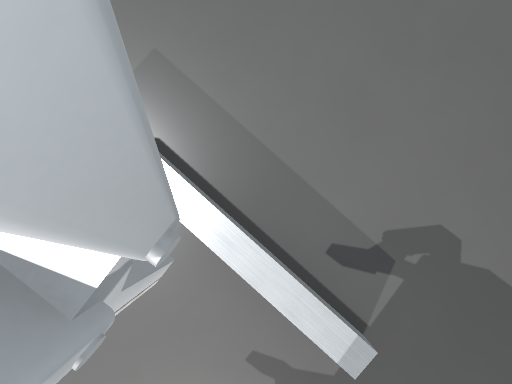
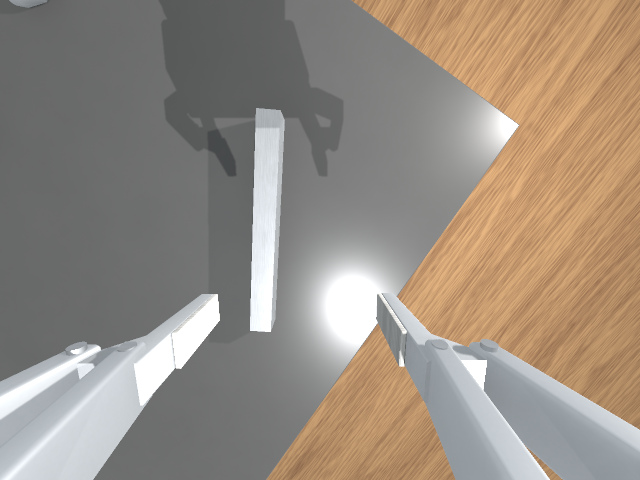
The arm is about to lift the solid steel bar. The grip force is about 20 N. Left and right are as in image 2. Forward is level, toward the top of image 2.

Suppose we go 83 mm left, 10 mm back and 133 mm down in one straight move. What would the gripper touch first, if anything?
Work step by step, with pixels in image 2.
Path of the gripper's tip: (298, 306) to (230, 259)
Height above the table: 145 mm to 11 mm
After 139 mm, a finger hits the solid steel bar at (273, 255).
Answer: The solid steel bar
